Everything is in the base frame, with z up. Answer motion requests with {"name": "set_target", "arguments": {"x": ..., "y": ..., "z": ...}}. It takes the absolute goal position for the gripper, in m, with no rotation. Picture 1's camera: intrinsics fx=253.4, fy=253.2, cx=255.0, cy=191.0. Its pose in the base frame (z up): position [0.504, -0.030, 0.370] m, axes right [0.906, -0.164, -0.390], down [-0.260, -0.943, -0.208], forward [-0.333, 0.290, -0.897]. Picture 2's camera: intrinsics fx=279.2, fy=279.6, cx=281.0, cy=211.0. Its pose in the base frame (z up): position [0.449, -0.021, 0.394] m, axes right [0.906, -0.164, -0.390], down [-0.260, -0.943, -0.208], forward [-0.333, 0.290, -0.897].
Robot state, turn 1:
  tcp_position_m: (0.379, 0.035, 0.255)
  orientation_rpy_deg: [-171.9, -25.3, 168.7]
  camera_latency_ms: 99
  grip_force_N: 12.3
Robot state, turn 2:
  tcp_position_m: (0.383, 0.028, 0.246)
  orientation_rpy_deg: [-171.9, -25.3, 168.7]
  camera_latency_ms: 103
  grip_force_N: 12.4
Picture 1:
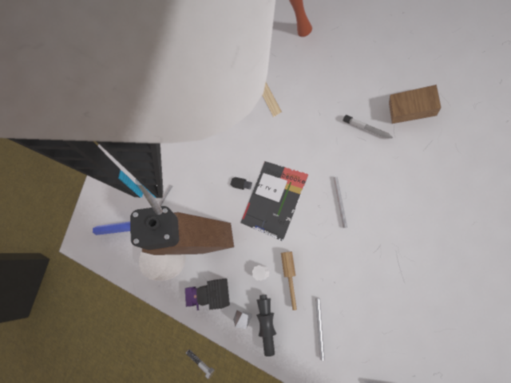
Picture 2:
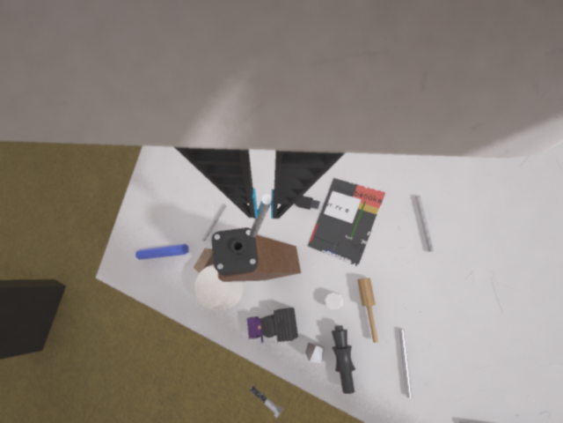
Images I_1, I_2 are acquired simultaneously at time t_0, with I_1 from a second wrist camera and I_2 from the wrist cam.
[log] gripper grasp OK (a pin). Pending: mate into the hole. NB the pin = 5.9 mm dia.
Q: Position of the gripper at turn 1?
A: (0.379, 0.035, 0.255)
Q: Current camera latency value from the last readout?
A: 103 ms
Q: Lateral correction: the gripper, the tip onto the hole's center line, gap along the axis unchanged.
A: {"name": "set_target", "arguments": {"x": 0.371, "y": 0.026, "z": 0.253}}
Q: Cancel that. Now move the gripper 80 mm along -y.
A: {"name": "set_target", "arguments": {"x": 0.383, "y": -0.052, "z": 0.246}}
